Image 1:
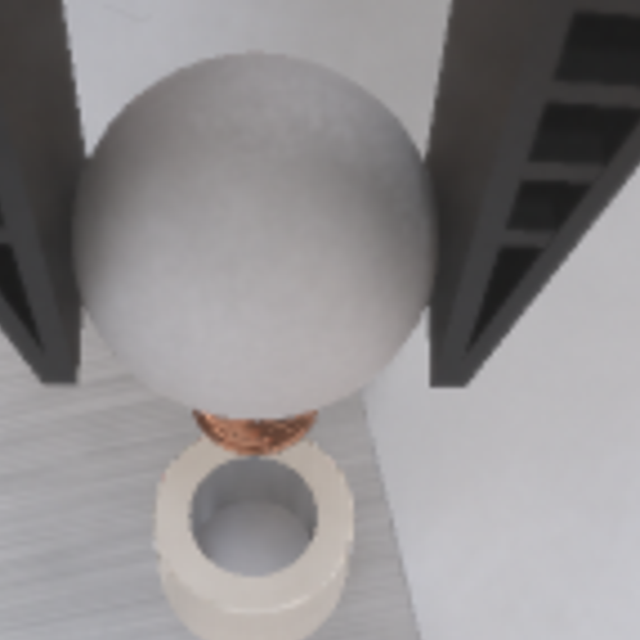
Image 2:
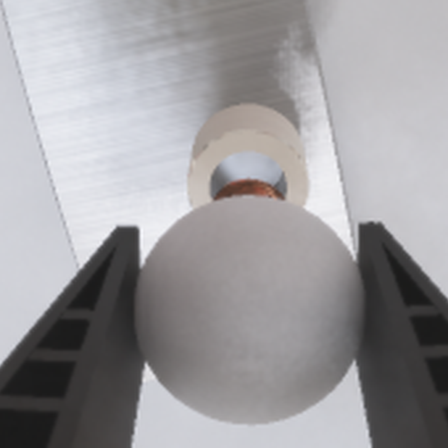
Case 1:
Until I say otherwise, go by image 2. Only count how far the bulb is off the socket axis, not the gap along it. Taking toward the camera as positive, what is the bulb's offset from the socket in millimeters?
3.8 mm
